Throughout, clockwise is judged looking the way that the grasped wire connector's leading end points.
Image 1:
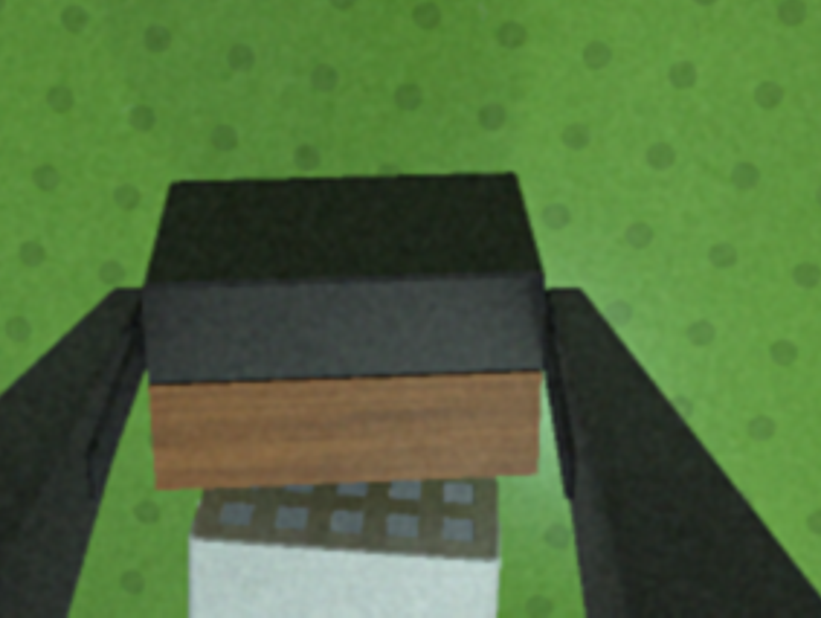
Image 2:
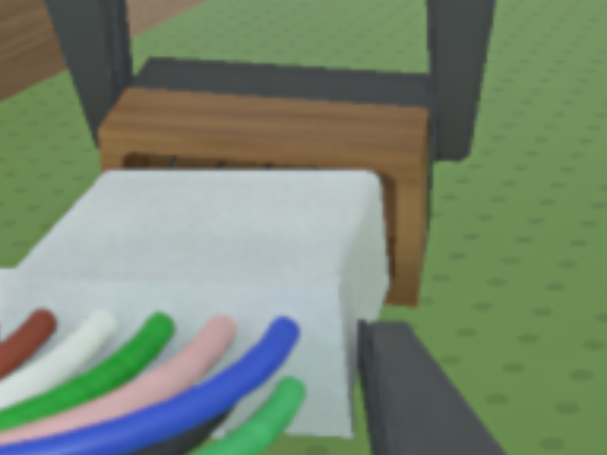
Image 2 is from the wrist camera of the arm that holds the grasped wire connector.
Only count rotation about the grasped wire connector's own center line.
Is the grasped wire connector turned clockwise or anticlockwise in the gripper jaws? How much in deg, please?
Anticlockwise, 5°

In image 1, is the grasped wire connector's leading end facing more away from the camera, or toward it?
Toward

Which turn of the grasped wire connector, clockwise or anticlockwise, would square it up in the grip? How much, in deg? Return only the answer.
Clockwise, 5°

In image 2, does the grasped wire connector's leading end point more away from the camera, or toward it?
Away
